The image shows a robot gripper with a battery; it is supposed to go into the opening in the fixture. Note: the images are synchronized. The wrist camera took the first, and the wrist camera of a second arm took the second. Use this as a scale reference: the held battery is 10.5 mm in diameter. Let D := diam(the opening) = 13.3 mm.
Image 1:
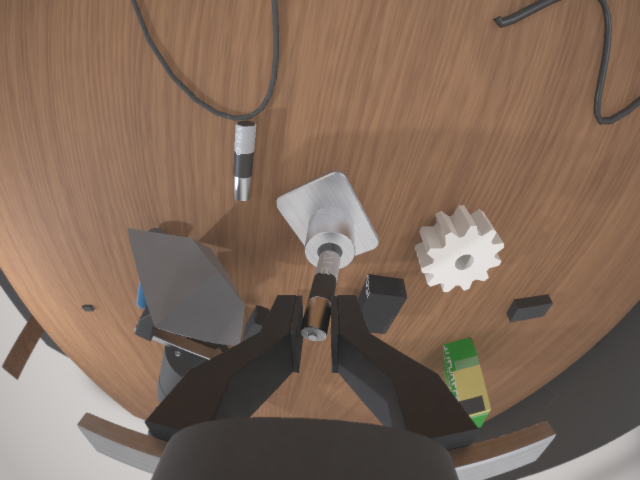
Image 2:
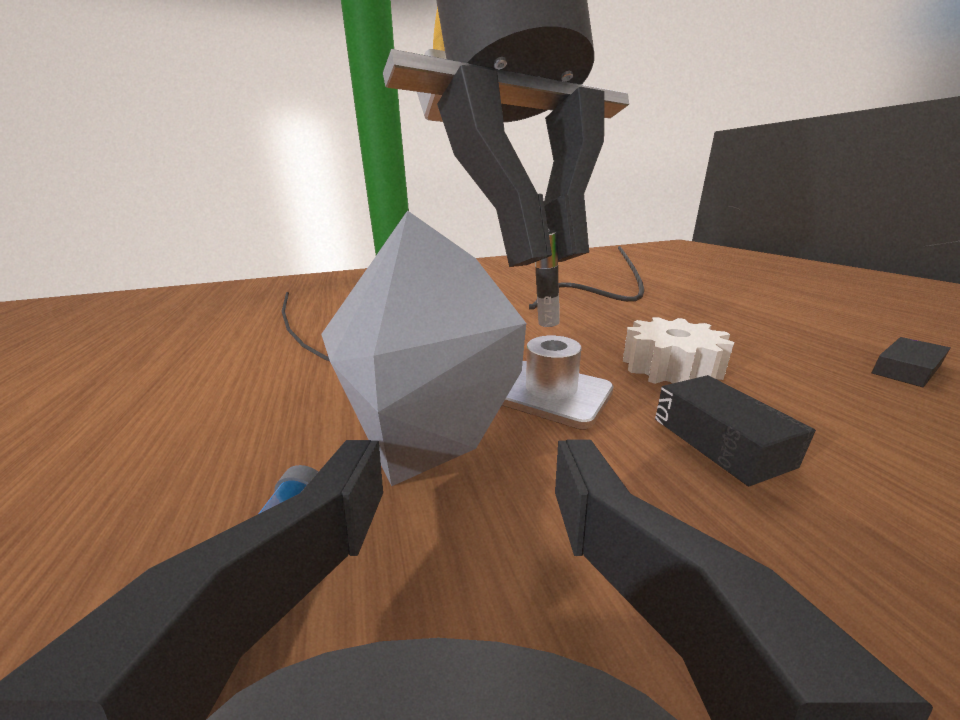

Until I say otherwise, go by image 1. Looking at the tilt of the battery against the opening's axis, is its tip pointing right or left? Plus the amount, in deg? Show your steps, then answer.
Tip at (330, 258)
30 mm back along its center line: (319, 306)
If it were straight, that would be at (327, 307)
The difference has a component of 8.2 px left
At about 2.44 px/mm, that's 8.2 / 2.44 = 3.4 mm
Its rear end leans asin(3.4 / 30) = 7° that way, so its tip points right
So: right, 7°
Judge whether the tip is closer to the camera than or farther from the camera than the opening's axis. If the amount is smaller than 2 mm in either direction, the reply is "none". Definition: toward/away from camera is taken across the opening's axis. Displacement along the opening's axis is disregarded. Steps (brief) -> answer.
Image 1: tip at (330, 258), opening at (329, 252)
Image 2: tip at (549, 323), opening at (553, 345)
Let g be the gap along the axis, d the offset away from image 1's camera, and s the offset to the right in image 1
s ≈ 0.3 mm
In image 1 it looks 2.8 mm out along the axis: 0.66 g + 0.75 d = 2.8
In image 2 it looks 10.9 mm out along the axis: 0.92 g - 0.3 d + 0.25 s = 10.9
Solving: g = 10.1 mm, d = -5.1 mm
So: closer
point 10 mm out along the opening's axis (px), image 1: (329, 265)
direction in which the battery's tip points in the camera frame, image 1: [0.16, -0.60, 0.78]
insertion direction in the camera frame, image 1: [0.05, -0.61, 0.79]
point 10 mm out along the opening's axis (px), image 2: (555, 326)
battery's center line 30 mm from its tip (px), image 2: (546, 263)
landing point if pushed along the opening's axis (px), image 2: (548, 341)
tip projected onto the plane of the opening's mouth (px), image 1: (330, 245)
